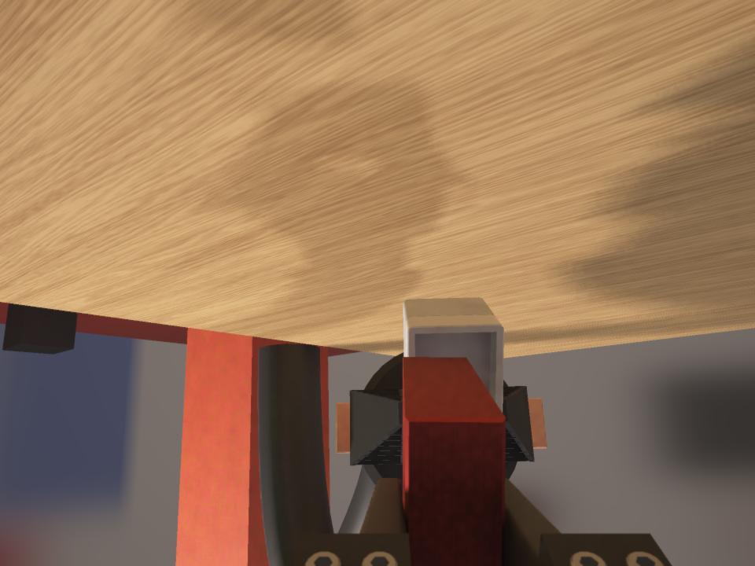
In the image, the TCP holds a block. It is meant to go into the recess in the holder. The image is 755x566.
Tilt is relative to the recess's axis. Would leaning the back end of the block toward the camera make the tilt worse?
Yes

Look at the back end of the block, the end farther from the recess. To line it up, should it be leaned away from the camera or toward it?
Away

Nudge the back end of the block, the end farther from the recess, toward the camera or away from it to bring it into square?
Away from it

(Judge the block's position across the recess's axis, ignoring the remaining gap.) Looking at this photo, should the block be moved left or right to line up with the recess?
It should be moved right.

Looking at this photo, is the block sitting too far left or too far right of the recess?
It's sitting too far left.

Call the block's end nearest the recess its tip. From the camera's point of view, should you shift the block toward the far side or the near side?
The far side

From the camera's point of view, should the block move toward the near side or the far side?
Toward the far side.
